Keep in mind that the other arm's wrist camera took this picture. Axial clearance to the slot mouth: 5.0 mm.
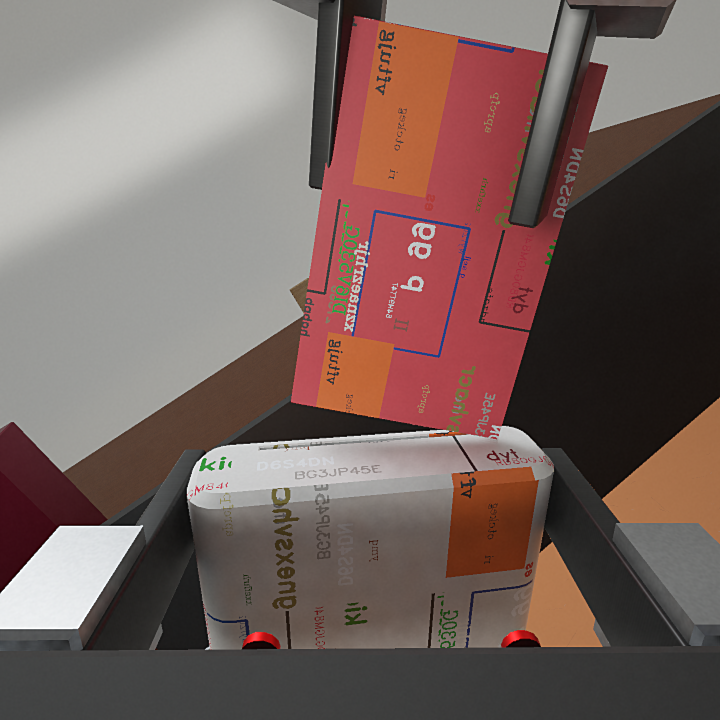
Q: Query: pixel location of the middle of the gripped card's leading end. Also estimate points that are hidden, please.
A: (394, 420)
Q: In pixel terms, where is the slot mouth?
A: (367, 440)
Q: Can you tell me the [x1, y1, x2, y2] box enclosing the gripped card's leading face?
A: [296, 402, 492, 438]
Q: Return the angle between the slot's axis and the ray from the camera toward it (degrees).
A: 59.4°
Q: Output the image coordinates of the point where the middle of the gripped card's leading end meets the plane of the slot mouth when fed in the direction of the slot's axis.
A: (393, 437)
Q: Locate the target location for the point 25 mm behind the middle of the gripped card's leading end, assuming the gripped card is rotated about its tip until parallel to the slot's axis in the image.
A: (397, 327)
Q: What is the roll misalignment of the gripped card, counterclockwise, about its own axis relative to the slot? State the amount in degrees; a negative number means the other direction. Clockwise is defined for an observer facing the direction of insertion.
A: -10.9
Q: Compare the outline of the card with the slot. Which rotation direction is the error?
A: Clockwise
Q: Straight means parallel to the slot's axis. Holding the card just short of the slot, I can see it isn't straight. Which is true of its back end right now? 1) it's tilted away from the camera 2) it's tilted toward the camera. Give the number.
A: 1
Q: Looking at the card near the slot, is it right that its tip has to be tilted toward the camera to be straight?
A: No
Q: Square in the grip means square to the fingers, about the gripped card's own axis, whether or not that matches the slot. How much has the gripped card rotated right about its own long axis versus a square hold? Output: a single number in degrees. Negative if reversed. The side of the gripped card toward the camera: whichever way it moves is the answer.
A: +22.3
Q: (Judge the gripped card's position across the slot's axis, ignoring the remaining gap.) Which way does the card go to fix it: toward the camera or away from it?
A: Toward the camera, 1.8 mm.
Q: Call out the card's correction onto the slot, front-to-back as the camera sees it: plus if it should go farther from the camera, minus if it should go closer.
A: -1.8 mm
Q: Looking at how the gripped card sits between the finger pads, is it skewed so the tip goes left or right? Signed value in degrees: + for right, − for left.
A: 0.0
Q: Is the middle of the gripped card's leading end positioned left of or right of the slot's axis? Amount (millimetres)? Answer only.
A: Right, 7.0 mm
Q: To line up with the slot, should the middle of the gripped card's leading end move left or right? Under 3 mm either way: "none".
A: Left
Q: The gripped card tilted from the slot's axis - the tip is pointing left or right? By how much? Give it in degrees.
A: Left, 9.8°
